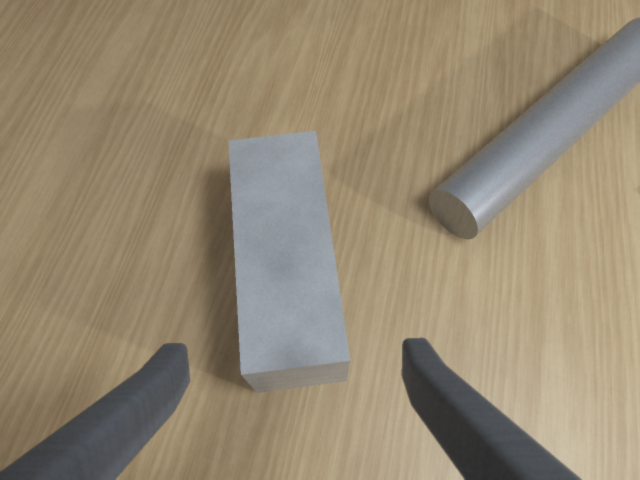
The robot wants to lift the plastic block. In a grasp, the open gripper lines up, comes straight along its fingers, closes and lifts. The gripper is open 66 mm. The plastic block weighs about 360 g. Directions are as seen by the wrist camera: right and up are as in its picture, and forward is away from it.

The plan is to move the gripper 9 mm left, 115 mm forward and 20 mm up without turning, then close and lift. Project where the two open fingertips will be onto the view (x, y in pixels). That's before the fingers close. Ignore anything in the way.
(229, 275) and (350, 272)

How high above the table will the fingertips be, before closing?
41 mm

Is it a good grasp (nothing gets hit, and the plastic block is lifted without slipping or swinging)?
Yes.
